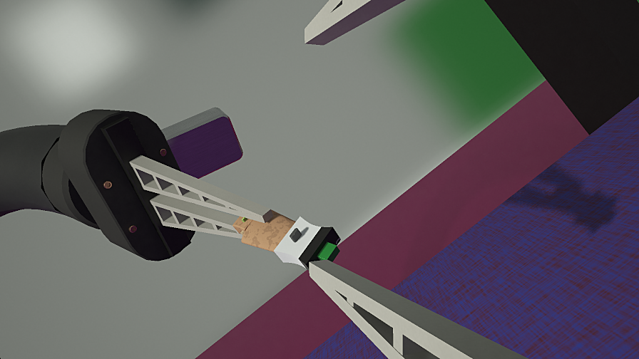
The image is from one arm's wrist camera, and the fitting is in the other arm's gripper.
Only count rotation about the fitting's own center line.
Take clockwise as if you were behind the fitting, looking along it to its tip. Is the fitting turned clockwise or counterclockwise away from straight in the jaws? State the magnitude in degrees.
16 degrees clockwise

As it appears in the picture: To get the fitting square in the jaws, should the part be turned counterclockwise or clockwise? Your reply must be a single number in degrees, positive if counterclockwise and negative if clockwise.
-16
